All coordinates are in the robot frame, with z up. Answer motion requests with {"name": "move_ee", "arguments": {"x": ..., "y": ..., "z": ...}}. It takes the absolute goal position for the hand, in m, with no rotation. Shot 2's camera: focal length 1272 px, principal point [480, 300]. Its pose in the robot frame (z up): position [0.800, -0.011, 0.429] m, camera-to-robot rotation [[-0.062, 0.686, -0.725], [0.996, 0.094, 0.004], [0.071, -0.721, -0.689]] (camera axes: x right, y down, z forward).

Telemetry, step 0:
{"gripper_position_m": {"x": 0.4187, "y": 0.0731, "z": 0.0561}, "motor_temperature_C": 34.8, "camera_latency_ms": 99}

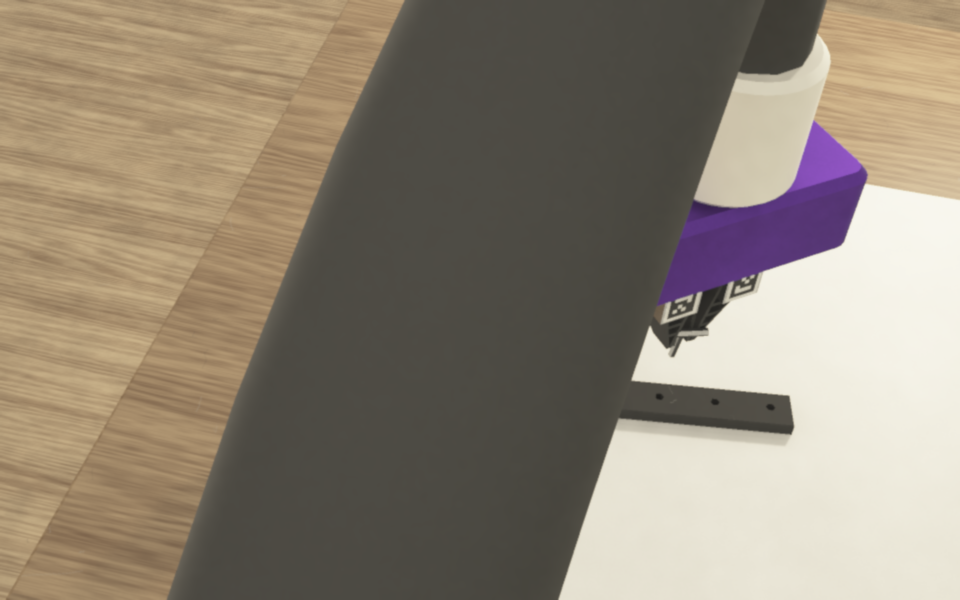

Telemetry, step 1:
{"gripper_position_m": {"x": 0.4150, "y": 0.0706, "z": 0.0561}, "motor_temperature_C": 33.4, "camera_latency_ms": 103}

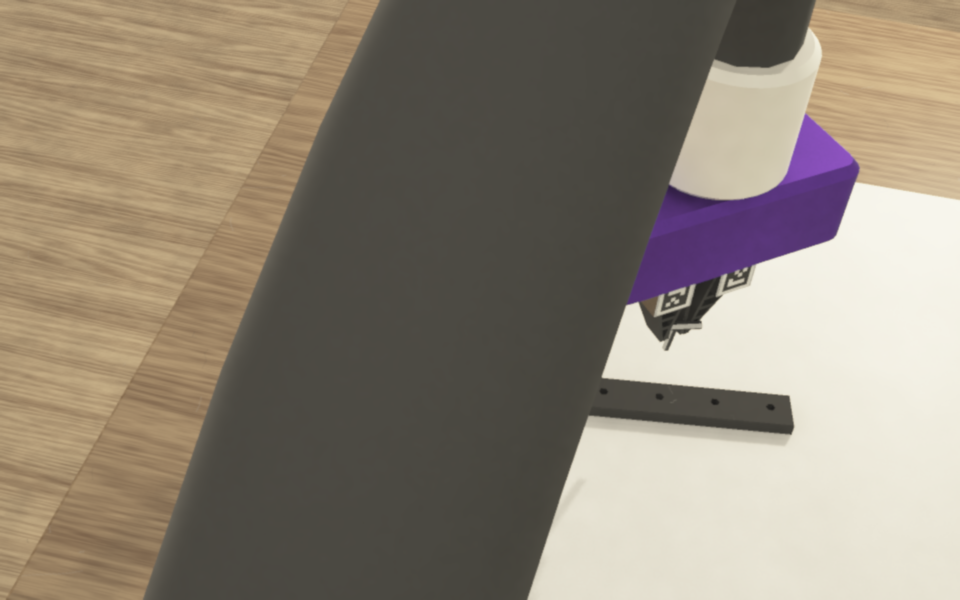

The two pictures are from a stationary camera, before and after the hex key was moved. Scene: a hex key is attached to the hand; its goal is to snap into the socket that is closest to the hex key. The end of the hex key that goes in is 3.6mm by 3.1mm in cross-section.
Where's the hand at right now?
{"x": 0.4150, "y": 0.0706, "z": 0.0561}
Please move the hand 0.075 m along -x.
{"name": "move_ee", "arguments": {"x": 0.3400, "y": 0.0706, "z": 0.0561}}
